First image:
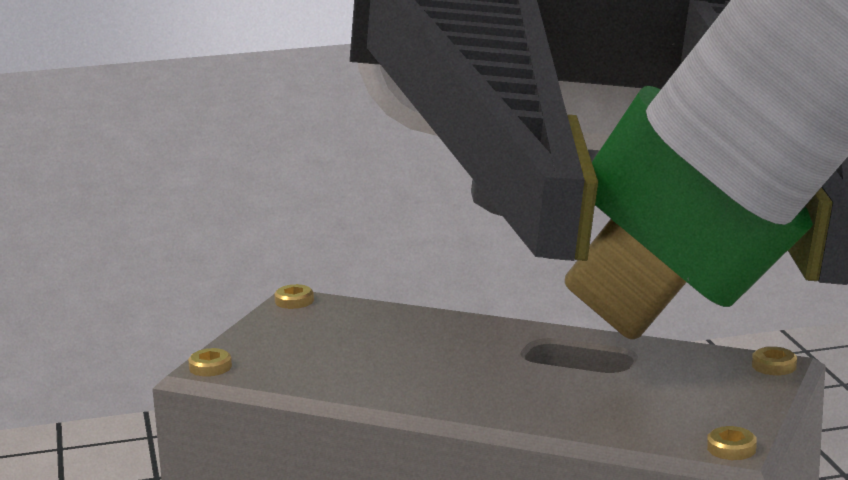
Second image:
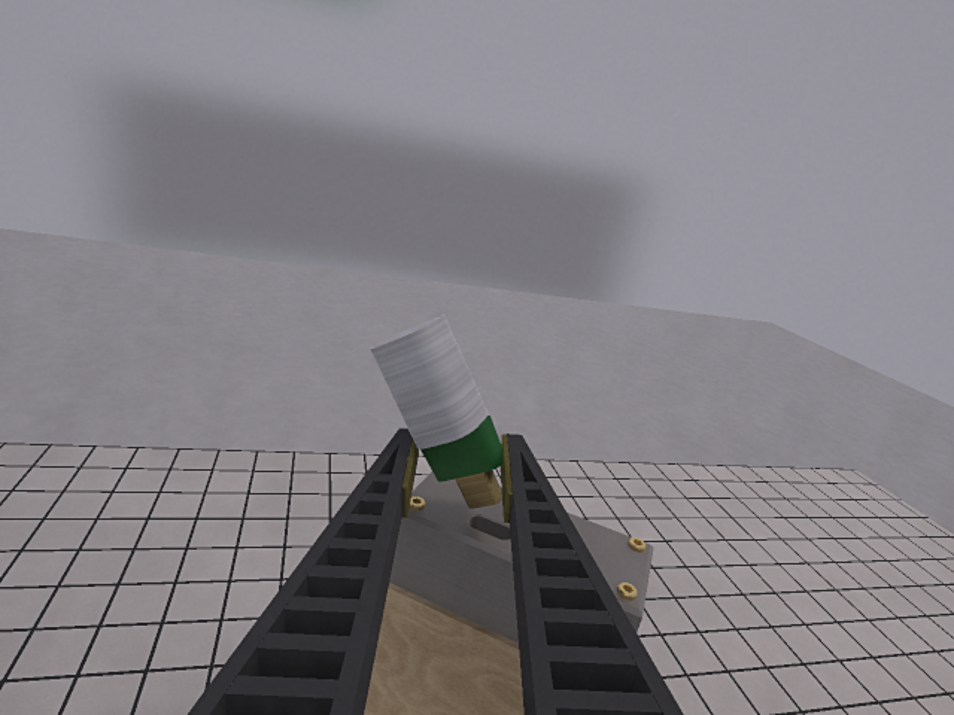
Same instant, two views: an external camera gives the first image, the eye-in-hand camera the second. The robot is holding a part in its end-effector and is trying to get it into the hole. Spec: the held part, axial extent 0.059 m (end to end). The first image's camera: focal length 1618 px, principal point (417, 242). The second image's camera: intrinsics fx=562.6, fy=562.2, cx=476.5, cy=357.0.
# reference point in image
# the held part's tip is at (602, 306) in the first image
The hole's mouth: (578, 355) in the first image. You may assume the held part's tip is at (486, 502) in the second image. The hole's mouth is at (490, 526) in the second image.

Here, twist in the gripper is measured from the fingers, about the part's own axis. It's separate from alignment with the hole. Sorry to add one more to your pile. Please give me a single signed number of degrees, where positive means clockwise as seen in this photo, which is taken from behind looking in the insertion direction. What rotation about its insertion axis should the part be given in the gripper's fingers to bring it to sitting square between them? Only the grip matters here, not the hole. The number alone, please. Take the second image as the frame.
-26
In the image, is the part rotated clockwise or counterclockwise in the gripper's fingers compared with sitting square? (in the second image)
clockwise
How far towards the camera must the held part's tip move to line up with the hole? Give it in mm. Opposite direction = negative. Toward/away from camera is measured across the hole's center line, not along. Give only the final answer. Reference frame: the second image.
1
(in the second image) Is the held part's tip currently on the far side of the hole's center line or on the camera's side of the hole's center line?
far side
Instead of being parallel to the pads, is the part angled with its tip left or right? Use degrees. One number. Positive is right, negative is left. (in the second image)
27
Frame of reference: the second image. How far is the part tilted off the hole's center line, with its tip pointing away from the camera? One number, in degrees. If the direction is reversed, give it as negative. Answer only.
-6
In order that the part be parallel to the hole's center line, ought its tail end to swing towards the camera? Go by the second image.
yes
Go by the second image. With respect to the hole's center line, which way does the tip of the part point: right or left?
right
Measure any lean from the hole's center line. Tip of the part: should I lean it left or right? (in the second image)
Left.
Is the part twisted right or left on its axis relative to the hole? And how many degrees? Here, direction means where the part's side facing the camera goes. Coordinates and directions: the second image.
left, 2°
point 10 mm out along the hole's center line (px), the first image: (578, 283)
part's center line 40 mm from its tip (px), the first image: (802, 63)
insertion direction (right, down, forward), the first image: [0.03, 0.94, 0.34]
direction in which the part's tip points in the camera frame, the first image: [-0.53, 0.72, 0.46]
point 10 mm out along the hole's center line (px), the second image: (497, 500)
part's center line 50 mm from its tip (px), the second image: (419, 357)
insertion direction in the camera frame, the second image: [-0.18, 0.92, 0.35]
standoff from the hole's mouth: 7 mm
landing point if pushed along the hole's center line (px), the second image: (482, 521)
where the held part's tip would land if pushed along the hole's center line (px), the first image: (601, 360)
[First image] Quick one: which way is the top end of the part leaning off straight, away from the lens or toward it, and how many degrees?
Toward the lens, 9°
